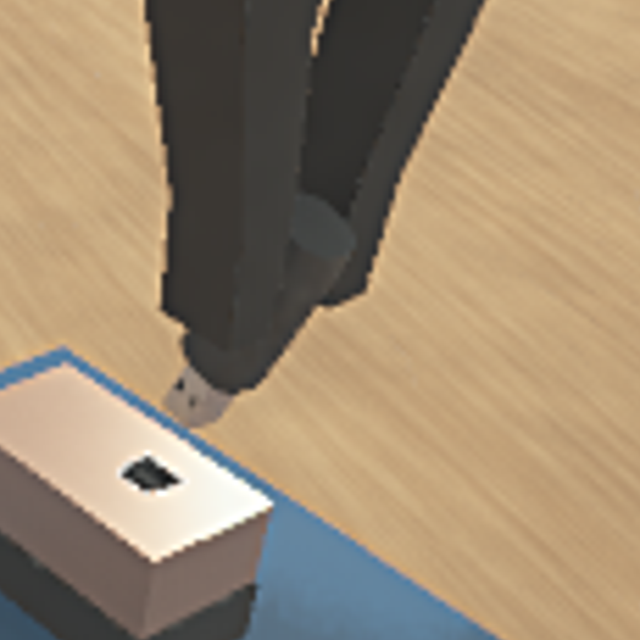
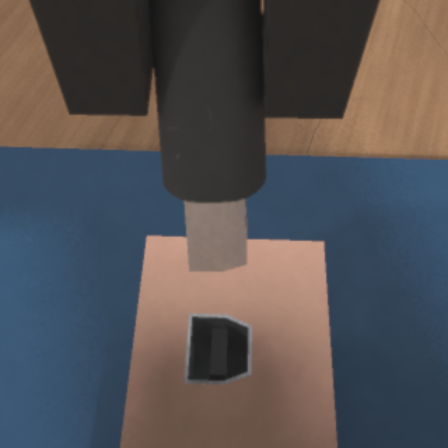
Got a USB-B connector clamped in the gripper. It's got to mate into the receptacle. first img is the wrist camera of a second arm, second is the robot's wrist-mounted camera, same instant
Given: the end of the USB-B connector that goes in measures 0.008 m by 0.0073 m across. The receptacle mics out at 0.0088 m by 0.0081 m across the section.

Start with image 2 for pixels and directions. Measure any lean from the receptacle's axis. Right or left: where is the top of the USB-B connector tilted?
left
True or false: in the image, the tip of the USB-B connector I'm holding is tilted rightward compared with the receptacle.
True
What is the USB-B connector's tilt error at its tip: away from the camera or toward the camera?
The tip is off by 20.6° toward the camera.
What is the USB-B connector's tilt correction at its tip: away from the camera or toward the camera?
The tip needs 20.6° away from the camera.
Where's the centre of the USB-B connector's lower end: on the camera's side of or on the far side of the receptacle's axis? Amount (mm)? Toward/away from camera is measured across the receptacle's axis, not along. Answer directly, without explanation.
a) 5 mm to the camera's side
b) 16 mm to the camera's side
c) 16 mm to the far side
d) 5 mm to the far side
d
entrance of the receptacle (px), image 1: (149,475)
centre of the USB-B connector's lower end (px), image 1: (186,409)
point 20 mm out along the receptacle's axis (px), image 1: (167,375)
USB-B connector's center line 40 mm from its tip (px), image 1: (307,234)
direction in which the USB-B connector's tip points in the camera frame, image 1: [-0.32, 0.59, 0.74]
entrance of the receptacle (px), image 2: (219,348)
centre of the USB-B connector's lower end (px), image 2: (219,251)
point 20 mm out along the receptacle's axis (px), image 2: (218,272)
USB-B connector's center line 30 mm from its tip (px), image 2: (208,40)
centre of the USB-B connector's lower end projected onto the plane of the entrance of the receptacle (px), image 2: (219,312)
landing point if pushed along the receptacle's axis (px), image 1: (171,490)
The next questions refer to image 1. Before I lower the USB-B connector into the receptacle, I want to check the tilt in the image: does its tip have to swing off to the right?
Yes
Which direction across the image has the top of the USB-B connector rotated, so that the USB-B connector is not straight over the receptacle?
Right
